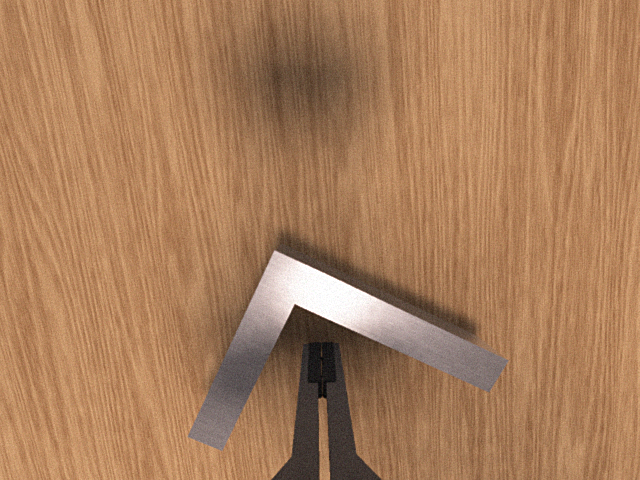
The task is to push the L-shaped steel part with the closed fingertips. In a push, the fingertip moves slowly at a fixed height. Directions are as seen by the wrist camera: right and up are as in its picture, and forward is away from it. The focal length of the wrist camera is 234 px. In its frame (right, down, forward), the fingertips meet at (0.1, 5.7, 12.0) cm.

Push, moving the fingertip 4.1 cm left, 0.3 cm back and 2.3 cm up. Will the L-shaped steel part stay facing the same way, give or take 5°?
No

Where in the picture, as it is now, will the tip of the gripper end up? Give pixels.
(238, 306)

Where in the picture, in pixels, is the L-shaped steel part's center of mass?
(324, 332)
